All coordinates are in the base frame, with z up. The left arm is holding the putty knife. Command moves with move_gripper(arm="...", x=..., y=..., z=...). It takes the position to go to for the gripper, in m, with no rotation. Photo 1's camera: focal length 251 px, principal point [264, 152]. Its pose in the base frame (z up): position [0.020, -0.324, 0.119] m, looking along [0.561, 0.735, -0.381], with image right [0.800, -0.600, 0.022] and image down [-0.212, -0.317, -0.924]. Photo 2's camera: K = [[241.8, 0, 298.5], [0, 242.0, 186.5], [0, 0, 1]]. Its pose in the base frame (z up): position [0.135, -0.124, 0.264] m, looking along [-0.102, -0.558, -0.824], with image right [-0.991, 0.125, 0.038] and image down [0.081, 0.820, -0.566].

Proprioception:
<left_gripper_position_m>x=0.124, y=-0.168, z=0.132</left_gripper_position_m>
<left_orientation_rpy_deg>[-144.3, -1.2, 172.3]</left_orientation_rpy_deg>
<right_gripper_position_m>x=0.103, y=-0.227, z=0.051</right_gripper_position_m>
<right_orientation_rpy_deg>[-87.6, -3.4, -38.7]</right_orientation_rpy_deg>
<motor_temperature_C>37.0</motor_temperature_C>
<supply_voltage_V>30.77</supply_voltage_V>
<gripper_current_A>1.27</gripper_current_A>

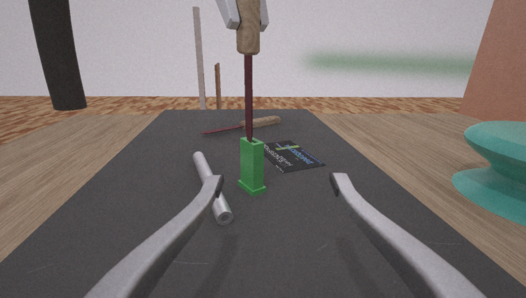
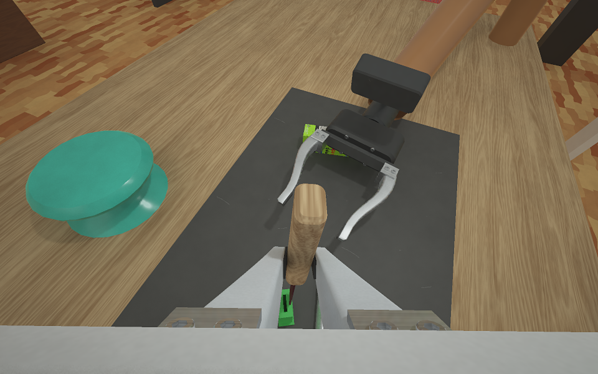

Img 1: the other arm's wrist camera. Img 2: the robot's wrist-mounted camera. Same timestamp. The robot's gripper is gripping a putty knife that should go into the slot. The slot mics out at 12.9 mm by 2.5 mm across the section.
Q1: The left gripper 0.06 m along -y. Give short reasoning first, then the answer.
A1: Now at x=0.124, y=-0.168, z=0.132
Move by x=0.000, y=-0.060, z=0.000
x: 0.124 + 0.000 = 0.124
y: -0.168 - 0.060 = -0.228
z: 0.132 + 0.000 = 0.132
So: move_gripper(arm="left", x=0.124, y=-0.228, z=0.132)
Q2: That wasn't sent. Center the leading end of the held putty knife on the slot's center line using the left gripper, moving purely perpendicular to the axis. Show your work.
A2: Now at x=0.124, y=-0.168, z=0.132
Move by x=0.004, y=0.002, z=0.000
x: 0.124 + 0.004 = 0.128
y: -0.168 + 0.002 = -0.166
z: 0.132 + 0.000 = 0.132
So: move_gripper(arm="left", x=0.128, y=-0.166, z=0.132)
